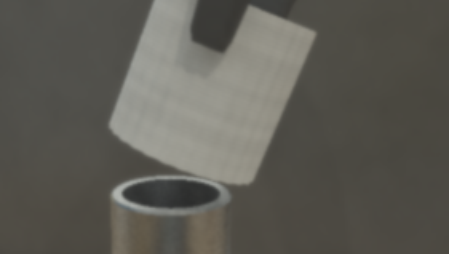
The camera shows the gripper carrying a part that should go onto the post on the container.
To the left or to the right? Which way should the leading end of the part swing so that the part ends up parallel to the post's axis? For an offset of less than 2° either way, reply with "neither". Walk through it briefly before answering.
Leading end at x=181, y=151
10 mm back along its center line: x=205, y=92
If it were straight, that would be at x=182, y=88
The difference has a component of 23.2 px to the right
At about 6.47 px/mm, that's 23.2 / 6.47 = 3.6 mm
Its tail end leans asin(3.6 / 10) = 21° that way, so its leading end points to the left
Answer: right

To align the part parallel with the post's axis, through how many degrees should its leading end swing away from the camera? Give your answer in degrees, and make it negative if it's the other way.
+2

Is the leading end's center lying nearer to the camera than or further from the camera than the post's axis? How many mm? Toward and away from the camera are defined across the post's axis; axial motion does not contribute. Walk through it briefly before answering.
Leading end at x=181, y=151, post at x=170, y=192
Gap along the axis ≈ 6.3 mm
Pushed straight on, it lands at x=181, y=189
Its miss has a component of 3.4 px further from the camera
Scale that way ≈ 1.9 px/mm
Offset = 3.4 / 1.9 = 1.8 mm
Answer: further, 1.8 mm

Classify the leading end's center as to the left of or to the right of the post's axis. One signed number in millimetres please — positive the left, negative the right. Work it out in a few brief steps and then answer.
Leading end at x=181, y=151, post at x=170, y=192
Gap along the axis ≈ 6.3 mm
Pushed straight on, it lands at x=181, y=189
Its miss has a component of 10.6 px to the right
Scale that way ≈ 6.25 px/mm
Offset = 10.6 / 6.25 = 1.7 mm
Answer: -1.7

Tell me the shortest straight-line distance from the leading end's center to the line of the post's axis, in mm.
2.5 mm
